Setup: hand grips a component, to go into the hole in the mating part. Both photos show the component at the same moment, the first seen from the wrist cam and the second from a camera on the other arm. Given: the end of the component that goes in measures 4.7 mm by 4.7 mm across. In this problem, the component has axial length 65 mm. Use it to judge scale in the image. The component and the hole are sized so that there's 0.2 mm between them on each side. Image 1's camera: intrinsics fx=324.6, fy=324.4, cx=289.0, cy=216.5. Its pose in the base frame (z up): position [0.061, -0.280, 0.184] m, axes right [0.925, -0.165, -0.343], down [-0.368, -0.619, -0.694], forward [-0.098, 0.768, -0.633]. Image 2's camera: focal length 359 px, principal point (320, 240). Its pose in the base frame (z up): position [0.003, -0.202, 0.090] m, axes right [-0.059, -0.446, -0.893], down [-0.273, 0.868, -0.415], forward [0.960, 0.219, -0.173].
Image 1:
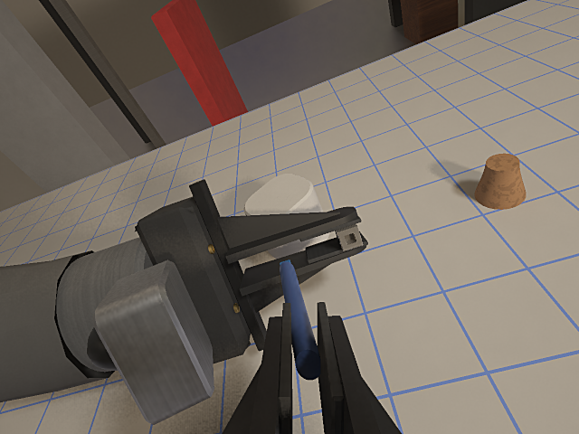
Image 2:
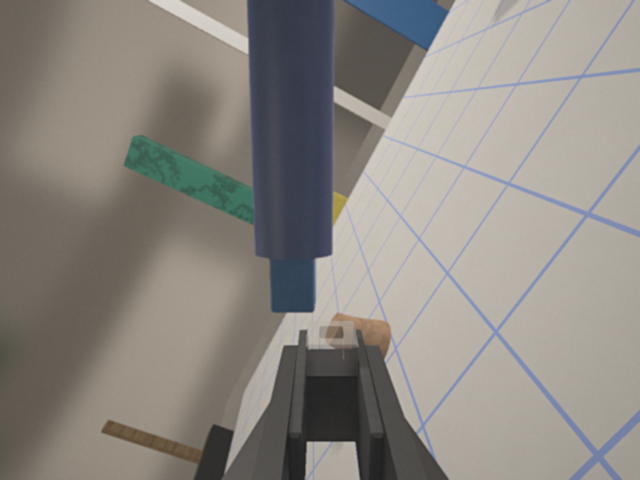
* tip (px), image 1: (286, 265)
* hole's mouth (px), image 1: (350, 239)
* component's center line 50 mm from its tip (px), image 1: (300, 330)
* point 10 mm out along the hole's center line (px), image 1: (354, 245)
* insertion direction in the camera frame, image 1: [0.01, -0.24, 0.97]
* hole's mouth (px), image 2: (331, 332)
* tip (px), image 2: (294, 305)
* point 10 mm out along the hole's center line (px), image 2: (331, 287)
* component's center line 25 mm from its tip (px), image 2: (291, 61)
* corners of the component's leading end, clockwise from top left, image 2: (276, 298), (316, 298), (314, 313), (269, 313)
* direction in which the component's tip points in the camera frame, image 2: [0.00, 0.98, 0.17]
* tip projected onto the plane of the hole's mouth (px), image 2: (297, 459)
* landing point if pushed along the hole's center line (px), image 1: (286, 248)
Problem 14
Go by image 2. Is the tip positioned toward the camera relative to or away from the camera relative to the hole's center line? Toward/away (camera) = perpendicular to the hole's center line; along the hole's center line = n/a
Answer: toward
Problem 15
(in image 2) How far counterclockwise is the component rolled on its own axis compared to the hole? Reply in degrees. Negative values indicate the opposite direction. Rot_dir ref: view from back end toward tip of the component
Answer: -2
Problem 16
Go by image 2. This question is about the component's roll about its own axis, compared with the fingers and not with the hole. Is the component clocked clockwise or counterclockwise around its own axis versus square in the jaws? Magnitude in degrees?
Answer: counterclockwise, 16°
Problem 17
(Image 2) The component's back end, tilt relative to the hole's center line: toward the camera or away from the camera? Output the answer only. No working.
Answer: away
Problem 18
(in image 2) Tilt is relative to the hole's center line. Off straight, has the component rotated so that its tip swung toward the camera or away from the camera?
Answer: Toward the camera
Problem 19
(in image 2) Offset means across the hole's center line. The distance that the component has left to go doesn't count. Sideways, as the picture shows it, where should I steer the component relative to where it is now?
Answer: Further right
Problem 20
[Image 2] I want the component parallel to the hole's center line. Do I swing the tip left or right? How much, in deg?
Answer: 0°
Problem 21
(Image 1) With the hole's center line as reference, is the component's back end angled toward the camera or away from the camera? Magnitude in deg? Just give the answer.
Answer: 0°
